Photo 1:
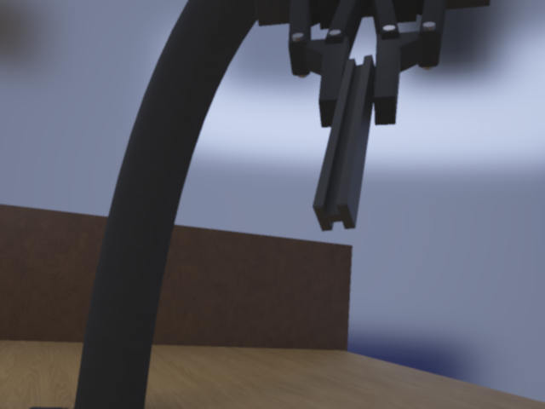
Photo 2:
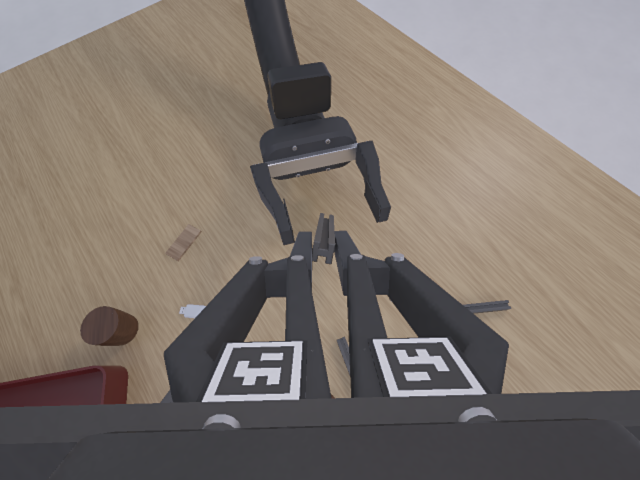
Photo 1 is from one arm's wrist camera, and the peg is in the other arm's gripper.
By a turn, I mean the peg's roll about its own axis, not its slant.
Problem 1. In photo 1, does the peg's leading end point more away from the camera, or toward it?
Toward
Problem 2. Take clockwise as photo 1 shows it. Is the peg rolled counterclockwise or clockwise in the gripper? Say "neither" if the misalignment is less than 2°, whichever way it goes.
Counterclockwise
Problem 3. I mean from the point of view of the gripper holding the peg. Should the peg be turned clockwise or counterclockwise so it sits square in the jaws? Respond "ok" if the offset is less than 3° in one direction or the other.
Counterclockwise
